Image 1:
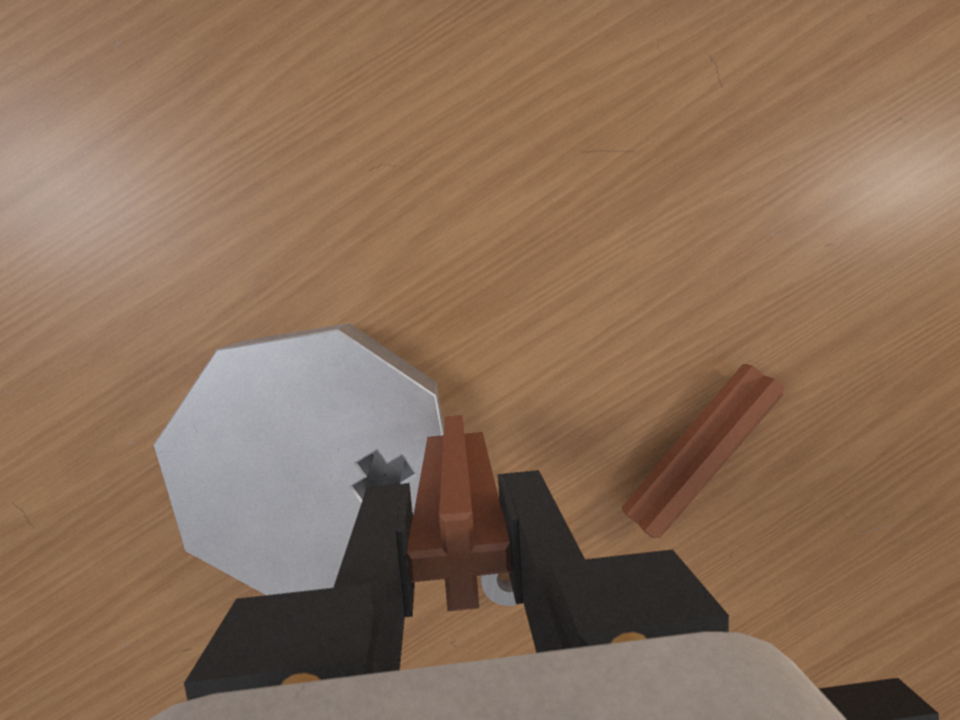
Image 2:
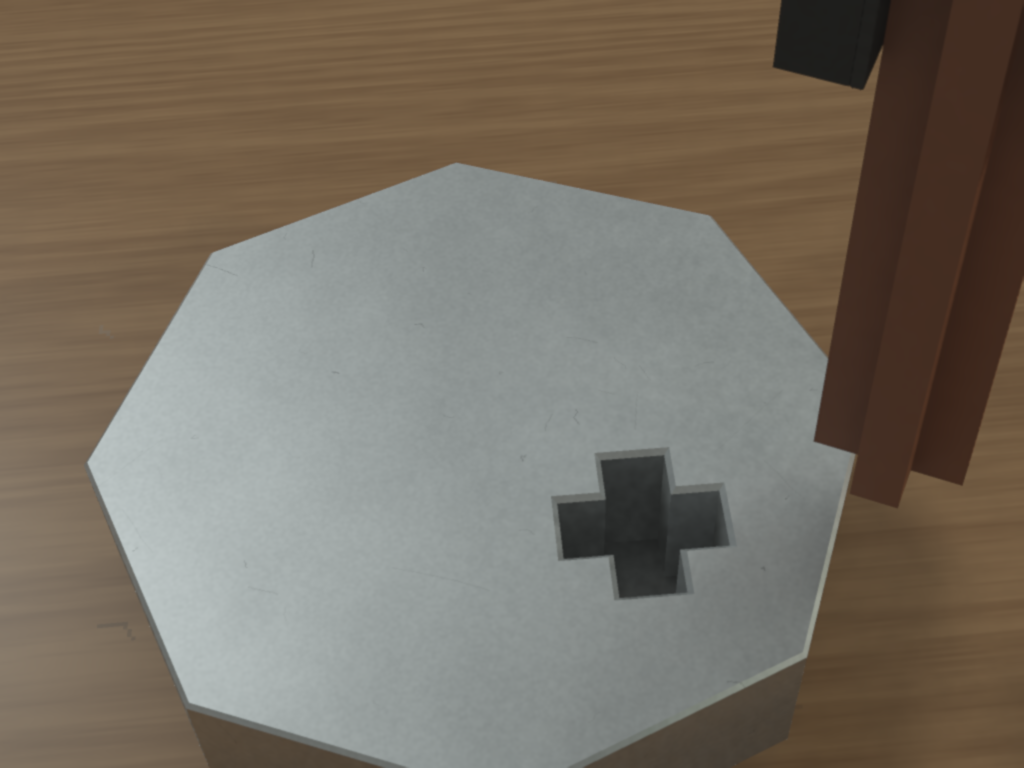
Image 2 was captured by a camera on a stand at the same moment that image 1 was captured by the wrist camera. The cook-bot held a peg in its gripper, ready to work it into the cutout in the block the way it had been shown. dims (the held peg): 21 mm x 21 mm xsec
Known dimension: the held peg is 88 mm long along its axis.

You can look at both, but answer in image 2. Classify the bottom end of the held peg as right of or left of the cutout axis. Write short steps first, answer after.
Tip at [891, 451], cutout at [642, 521]
Gap along the axis ≈ 10.7 mm
Pushed straight in, it lands at [880, 494]
Its miss has a component of 229.9 px right
Scale that way ≈ 7.01 px/mm
Offset = 229.9 / 7.01 = 32.8 mm
Final answer: right
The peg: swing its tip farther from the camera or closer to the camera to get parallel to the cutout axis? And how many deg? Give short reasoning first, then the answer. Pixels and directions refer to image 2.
Tip at [891, 451]
50 mm back along its center line: [956, 176]
If it were straight, that would be at [959, 195]
The difference has a component of 19.1 px farther from the camera
At about 5.96 px/mm, that's 19.1 / 5.96 = 3.2 mm
Its tail end leans asin(3.2 / 50) = 4° that way, so its tip points closer to the camera
Final answer: farther, 4°
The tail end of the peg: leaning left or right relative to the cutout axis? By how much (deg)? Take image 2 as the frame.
left, 1°
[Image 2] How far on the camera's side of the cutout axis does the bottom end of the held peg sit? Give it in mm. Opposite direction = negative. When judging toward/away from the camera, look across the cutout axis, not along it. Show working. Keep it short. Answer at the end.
Image 2: tip at [891, 451], cutout at [642, 521]
Image 1: tip at [455, 441], cutout at [383, 480]
Let g be the gap along the axis, d the offset away from image 2's camera, and s the offset to the right in image 2
s ≈ 32.8 mm
In image 2 it looks 12.2 mm out along the axis: 0.56 g + 0.82 d - 0.1 s = 12.2
In image 1 it looks -19.6 mm out along the axis: 0.41 g - 0.79 d - 0.45 s = -19.6
Solving: g = 10.6 mm, d = 11.6 mm
Final answer: -11.6
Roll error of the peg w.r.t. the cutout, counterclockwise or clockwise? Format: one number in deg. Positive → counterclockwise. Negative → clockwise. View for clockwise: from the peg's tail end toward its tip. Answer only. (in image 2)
-28
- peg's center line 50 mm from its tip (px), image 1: [457, 492]
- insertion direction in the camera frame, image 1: [-0.09, -0.17, 0.98]
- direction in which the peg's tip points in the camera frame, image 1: [-0.06, -0.12, 0.99]
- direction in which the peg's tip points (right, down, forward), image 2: [0.02, 0.67, 0.74]
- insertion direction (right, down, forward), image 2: [0.03, 0.62, 0.78]
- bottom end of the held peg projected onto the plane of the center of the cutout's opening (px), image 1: [454, 432]
